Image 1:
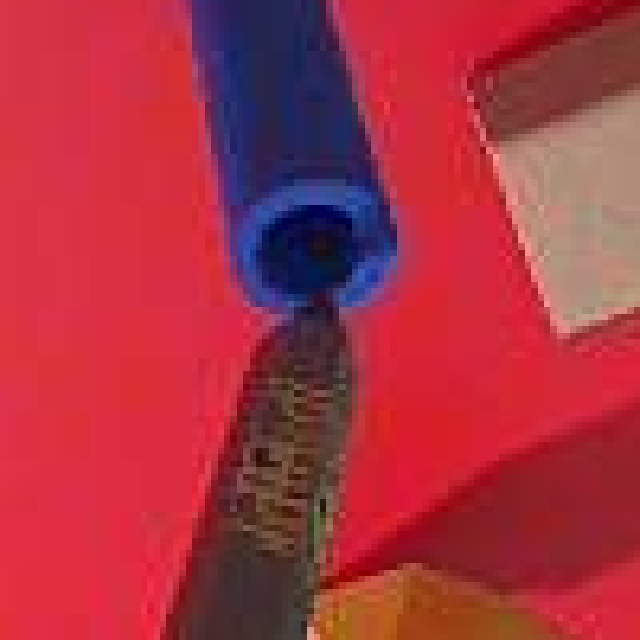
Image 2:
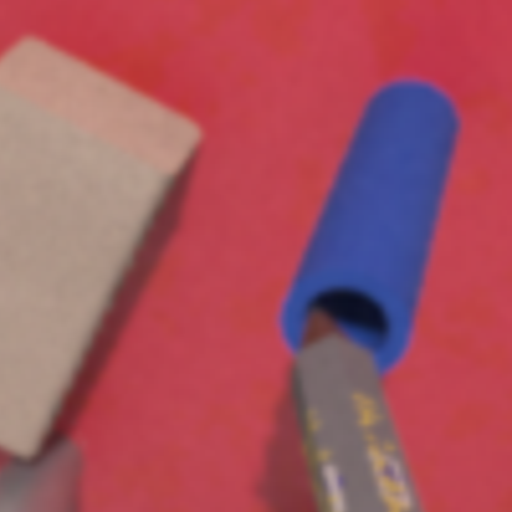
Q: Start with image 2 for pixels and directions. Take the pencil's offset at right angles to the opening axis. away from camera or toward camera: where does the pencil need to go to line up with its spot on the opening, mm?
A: away from camera, 1.5 mm

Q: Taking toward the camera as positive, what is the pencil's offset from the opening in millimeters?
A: 1.5 mm

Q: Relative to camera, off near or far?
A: Near

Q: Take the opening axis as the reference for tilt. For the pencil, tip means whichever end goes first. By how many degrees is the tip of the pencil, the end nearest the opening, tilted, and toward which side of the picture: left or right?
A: 18° to the left

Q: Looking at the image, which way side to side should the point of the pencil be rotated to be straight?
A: Right

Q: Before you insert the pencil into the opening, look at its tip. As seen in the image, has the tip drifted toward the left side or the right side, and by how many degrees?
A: The left side, 18 degrees

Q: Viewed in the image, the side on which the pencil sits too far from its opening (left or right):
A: Left

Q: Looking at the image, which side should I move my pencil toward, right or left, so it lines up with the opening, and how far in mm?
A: Right, 4.2 mm
